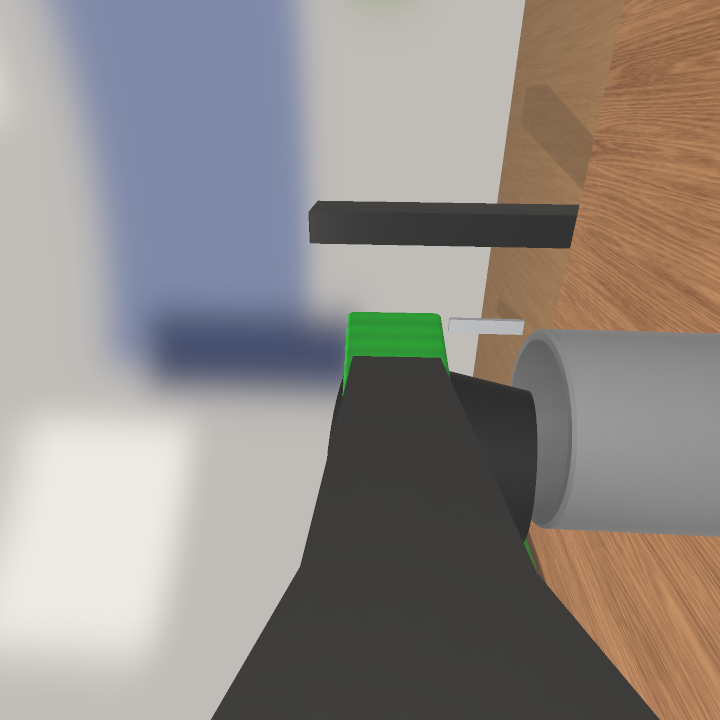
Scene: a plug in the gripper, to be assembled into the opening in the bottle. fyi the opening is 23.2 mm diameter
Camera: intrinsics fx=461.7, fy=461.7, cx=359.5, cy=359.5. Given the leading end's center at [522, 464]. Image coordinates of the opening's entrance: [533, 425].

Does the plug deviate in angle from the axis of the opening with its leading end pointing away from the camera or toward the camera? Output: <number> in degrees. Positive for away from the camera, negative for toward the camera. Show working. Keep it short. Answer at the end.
If it were straight, the plug would be seen about 73° from end-on
It's seen about 81° from end-on
Its back end leans 81 - 73 = 8° away from the camera, so its leading end points toward the camera
Answer: -8
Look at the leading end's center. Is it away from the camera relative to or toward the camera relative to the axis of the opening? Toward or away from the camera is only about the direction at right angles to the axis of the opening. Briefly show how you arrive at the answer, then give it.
Leading end at [522, 464], opening at [533, 425]
Gap along the axis ≈ 2.5 mm
Pushed straight in, it lands at [543, 465]
Its miss has a component of 8.9 px toward the camera
Scale that way ≈ 2.63 px/mm
Offset = 8.9 / 2.63 = 3.4 mm
Answer: toward
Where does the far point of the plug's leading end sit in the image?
[512, 462]
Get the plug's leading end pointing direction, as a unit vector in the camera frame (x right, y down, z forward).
[0.98, 0.08, -0.20]
